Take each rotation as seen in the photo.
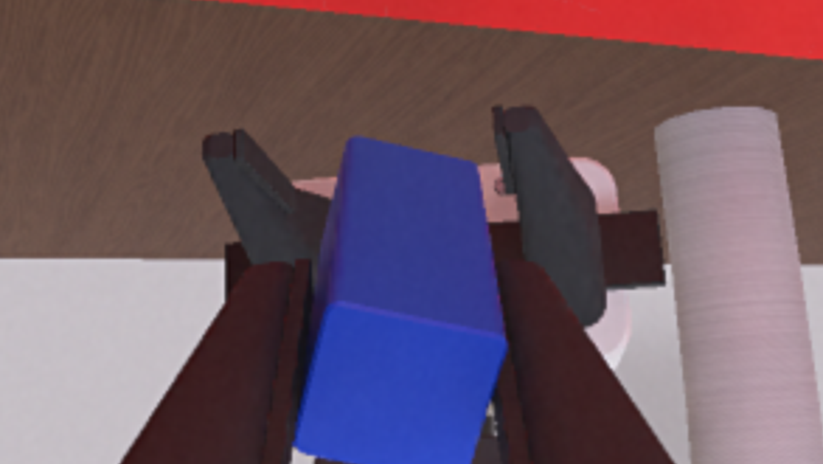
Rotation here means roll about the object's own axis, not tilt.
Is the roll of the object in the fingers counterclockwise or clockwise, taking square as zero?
clockwise
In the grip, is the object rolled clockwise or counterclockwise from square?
clockwise
